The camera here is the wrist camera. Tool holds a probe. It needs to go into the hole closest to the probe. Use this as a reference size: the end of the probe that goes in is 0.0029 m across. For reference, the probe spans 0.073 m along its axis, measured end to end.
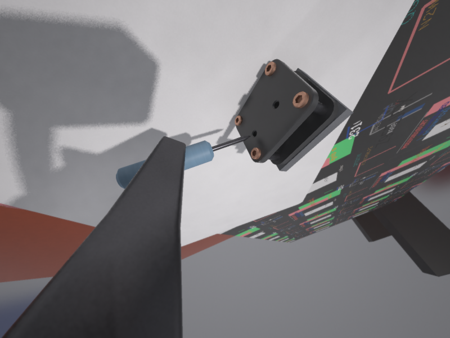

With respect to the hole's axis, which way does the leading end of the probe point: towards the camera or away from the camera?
towards
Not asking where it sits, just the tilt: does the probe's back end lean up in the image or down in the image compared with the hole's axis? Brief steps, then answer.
Leading end at [250, 136]
50 mm back along its center line: [165, 165]
If it were straight, that would be at [158, 116]
The difference has a component of 50.7 px down in the image
At about 2.1 px/mm, that's 50.7 / 2.1 = 24.1 mm
Its back end leans asin(24.1 / 50) = 29° that way, so its leading end points up in the image
Answer: down
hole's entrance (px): [254, 133]
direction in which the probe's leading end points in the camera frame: [0.93, -0.34, 0.16]
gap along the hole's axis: 2.6 mm
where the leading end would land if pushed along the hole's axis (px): [253, 136]
